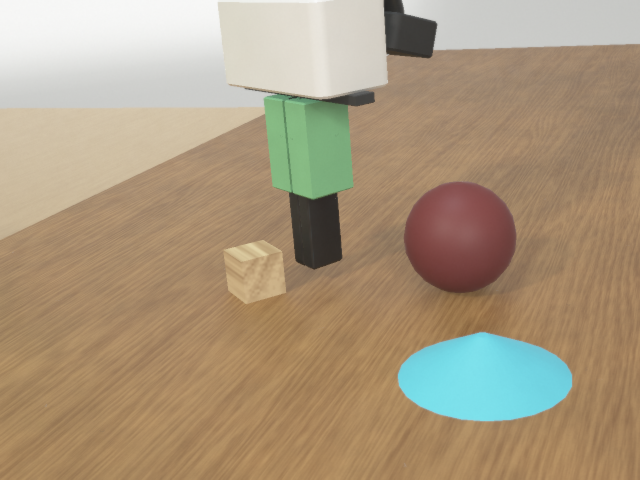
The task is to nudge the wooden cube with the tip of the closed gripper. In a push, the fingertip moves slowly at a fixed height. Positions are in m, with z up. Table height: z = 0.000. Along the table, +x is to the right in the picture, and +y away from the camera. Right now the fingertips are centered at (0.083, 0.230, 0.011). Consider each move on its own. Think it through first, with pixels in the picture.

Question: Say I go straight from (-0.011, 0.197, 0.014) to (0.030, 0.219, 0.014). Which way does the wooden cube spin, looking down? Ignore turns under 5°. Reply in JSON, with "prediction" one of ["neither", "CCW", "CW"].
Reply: Center of mass: (254, 271)
Path: (162, 288) to (233, 269)
Looking along the push, its line passes 0.010 m left of the center of mass.
Pushing on the left turns it clockwise.
Answer: {"prediction": "CW"}

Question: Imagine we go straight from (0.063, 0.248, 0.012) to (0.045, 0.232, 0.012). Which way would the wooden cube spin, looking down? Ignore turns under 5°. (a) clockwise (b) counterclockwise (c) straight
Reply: Center of mass: (254, 271)
Path: (287, 252) to (258, 263)
Looking along the push, its line passes 0.012 m right of the center of mass.
Pushing on the right turns it counterclockwise.
Answer: b
